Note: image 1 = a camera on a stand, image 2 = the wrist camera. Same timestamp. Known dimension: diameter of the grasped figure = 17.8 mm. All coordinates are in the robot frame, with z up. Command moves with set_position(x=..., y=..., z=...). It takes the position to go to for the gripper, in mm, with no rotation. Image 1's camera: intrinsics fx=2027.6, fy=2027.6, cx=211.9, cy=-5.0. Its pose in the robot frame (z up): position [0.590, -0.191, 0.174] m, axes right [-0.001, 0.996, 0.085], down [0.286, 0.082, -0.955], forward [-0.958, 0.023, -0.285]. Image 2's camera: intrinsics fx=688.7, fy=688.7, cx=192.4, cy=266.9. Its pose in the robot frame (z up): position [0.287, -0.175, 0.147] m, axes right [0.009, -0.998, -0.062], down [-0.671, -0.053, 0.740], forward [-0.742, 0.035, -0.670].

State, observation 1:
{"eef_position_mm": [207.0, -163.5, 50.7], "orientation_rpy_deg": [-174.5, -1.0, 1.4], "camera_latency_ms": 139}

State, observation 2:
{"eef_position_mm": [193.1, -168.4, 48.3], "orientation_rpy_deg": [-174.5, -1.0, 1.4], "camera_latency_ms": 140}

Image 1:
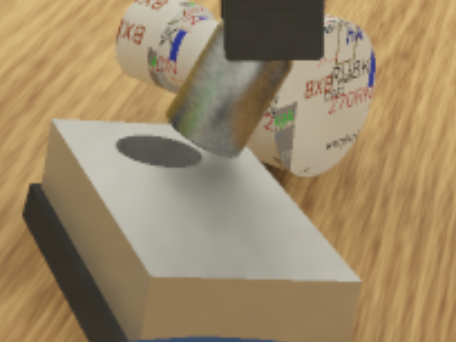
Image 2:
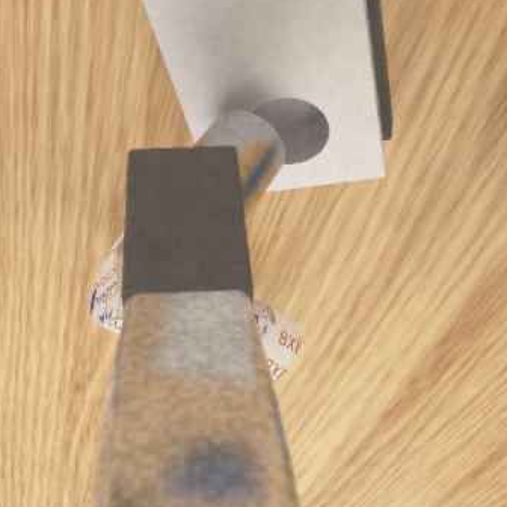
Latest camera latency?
140 ms

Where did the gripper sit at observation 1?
[207.0, -163.5, 50.7]

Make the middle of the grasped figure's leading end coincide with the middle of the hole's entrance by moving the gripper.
set_position(x=193.8, y=-177.0, z=44.2)
